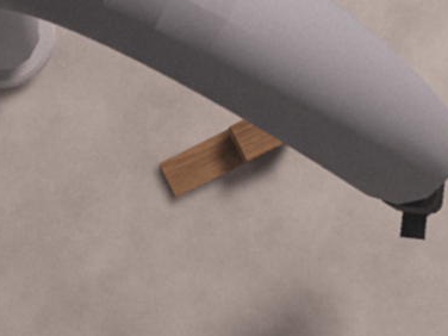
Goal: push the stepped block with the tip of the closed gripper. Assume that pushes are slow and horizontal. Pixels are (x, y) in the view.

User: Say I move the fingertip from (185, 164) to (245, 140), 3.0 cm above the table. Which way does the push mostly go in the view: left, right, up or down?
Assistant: right

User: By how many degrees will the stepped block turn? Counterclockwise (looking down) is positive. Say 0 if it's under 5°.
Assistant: 0
